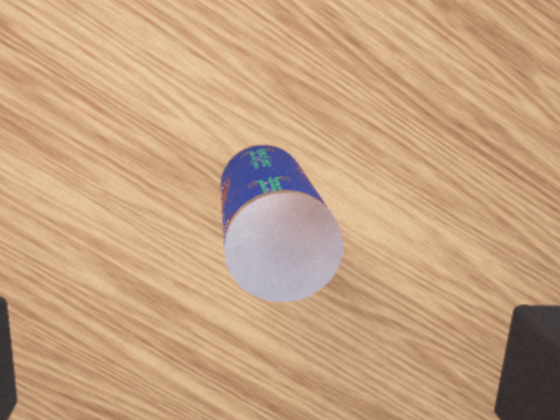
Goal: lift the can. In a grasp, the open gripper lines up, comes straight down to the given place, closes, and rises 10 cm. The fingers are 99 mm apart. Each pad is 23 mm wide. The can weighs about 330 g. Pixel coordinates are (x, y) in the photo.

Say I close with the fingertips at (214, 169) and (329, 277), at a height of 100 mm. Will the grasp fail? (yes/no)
no
